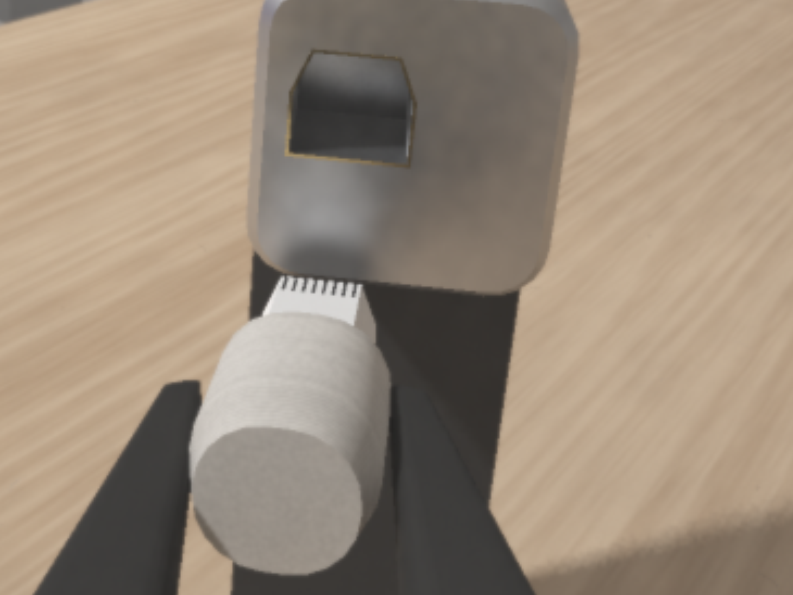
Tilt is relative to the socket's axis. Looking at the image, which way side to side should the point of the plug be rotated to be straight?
Left
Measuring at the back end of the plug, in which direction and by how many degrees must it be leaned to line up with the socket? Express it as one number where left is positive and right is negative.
-4.1°
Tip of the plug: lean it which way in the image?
Left
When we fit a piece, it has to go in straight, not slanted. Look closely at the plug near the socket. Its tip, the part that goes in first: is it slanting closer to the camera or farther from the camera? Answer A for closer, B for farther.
B
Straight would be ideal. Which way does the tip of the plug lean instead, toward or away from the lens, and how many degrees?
Away from the lens, 6.5°
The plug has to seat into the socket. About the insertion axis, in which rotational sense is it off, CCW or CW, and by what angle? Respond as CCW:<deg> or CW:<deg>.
CCW:2.1
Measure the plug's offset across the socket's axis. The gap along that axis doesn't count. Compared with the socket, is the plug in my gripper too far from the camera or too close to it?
It's too far from the camera.
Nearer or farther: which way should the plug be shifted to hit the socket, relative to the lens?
Nearer
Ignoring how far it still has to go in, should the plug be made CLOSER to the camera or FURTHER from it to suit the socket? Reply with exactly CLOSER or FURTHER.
CLOSER
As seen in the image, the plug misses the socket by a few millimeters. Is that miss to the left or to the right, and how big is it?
To the left, 1.6 mm
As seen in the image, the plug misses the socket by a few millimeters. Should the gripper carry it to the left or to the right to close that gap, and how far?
To the right, 1.6 mm
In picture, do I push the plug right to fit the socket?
Yes
